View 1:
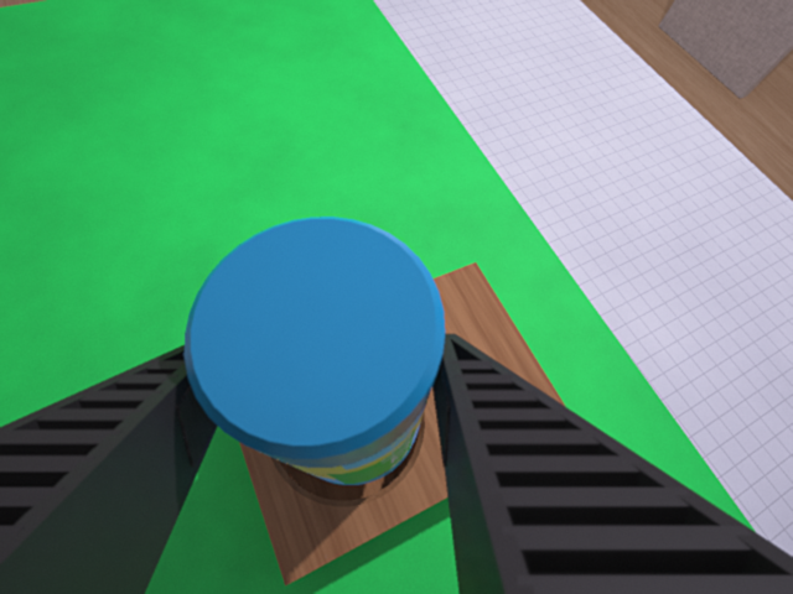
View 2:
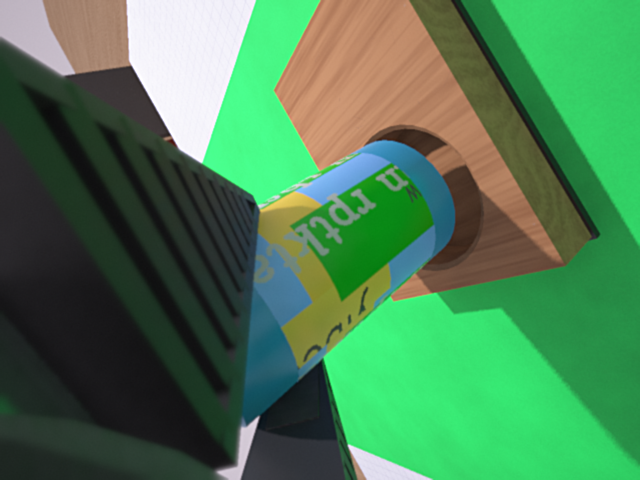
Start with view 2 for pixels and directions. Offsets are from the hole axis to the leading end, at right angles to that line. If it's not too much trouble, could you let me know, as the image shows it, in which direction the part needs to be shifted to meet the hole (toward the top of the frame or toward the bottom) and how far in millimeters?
Toward the bottom of the frame, 2.8 mm
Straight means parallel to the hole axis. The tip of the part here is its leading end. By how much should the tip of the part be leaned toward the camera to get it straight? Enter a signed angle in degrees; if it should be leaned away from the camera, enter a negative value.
-2°
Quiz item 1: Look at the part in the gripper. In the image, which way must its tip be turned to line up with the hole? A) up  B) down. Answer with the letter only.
B
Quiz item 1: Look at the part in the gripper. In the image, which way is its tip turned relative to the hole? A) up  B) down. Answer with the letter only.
A
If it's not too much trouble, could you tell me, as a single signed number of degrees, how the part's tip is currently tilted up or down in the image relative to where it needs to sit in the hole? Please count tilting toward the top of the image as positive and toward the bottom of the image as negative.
+5°
